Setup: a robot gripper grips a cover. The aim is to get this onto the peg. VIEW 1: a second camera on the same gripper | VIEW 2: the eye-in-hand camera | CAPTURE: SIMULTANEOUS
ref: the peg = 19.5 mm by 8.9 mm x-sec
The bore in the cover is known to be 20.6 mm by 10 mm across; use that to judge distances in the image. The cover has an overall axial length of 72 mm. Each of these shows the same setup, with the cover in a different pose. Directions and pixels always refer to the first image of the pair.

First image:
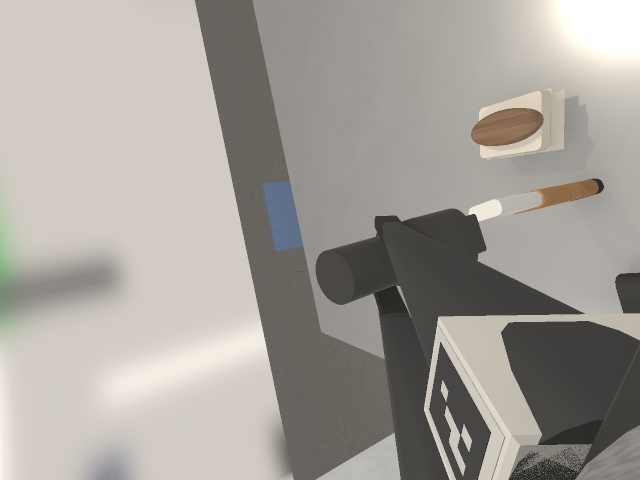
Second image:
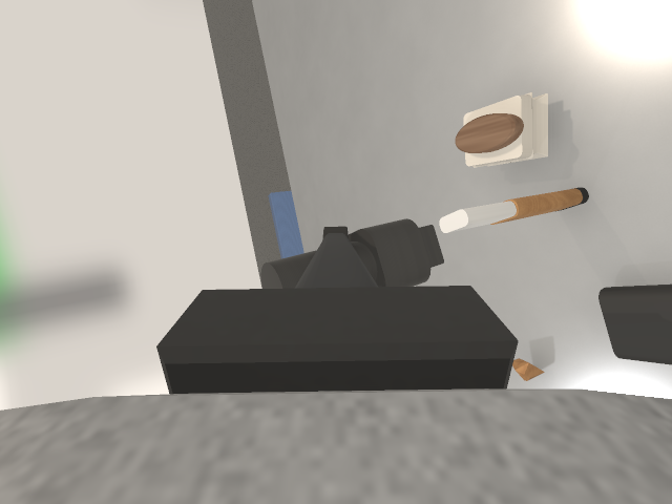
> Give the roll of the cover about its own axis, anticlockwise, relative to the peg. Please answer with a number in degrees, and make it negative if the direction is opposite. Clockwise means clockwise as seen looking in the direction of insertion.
-2.6

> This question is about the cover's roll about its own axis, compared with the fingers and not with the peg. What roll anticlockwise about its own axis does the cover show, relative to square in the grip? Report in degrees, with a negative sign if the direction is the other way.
28.8

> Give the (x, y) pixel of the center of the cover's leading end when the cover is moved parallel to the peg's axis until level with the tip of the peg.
(491, 228)

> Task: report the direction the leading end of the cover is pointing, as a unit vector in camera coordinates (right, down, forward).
[0.87, -0.22, 0.44]

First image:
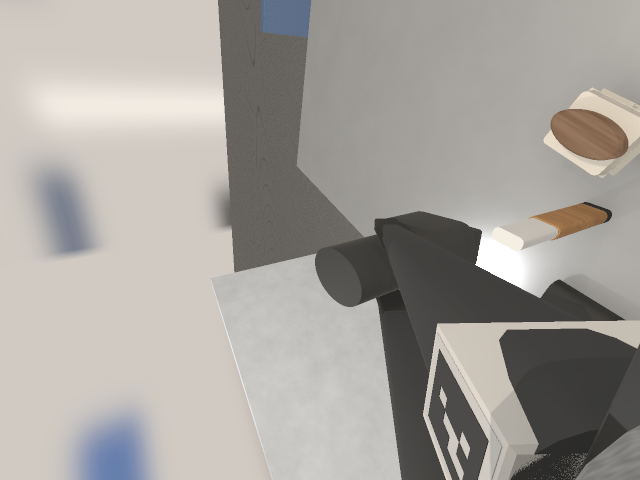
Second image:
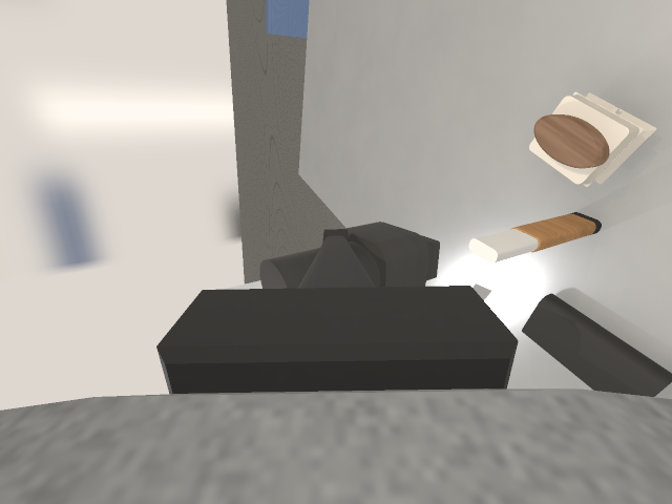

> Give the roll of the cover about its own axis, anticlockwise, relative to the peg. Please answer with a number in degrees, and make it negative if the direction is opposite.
12.0

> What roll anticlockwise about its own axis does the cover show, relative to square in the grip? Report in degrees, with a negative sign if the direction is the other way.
1.1

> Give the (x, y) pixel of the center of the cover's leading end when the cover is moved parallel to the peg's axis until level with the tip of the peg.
(516, 222)

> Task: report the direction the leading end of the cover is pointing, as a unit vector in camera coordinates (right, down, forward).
[0.84, -0.20, 0.50]

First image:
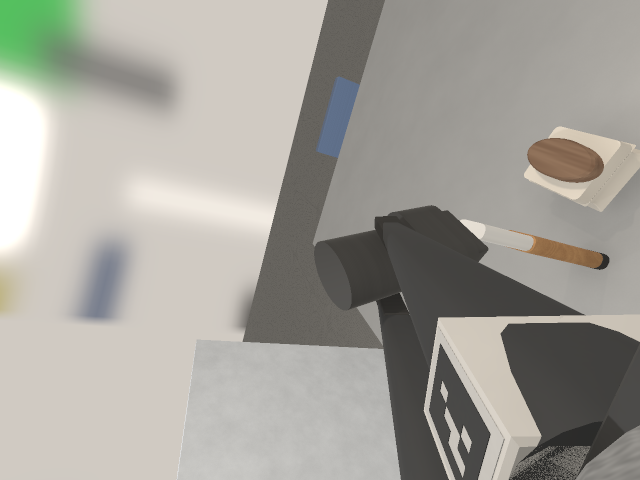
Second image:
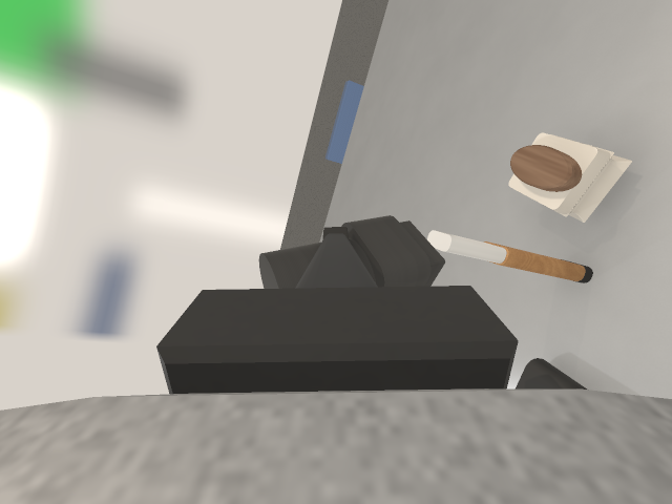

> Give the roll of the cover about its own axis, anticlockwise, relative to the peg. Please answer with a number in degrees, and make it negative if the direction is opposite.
-30.0

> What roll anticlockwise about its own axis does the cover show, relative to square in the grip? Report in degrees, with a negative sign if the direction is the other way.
-25.2

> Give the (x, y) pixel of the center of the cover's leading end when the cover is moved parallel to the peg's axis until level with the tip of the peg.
(483, 246)

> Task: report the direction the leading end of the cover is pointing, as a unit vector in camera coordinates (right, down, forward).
[0.89, -0.18, 0.43]
